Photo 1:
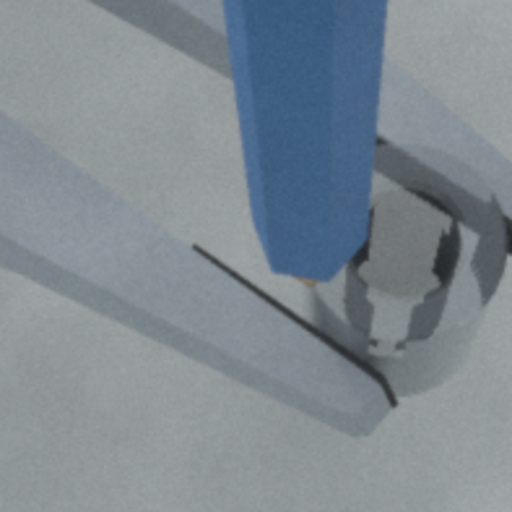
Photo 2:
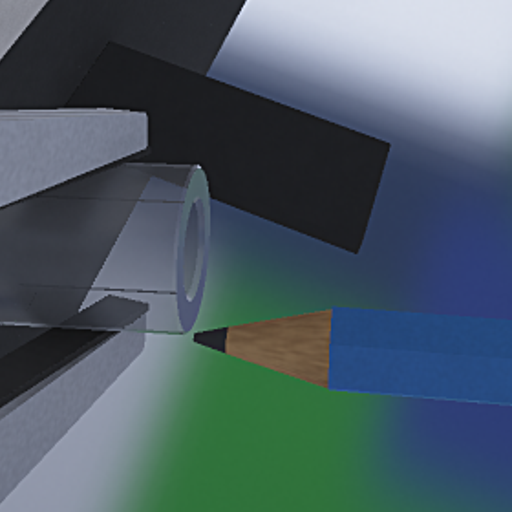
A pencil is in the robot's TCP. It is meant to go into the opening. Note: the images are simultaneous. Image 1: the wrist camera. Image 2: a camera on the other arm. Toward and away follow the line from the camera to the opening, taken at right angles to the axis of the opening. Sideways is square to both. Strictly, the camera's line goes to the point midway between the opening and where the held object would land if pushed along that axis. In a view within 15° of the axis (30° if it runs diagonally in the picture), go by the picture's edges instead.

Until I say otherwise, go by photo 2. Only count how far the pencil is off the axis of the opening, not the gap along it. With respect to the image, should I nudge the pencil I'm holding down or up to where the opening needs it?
up
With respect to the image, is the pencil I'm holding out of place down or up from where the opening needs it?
down
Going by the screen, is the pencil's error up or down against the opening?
The error is down on the screen.
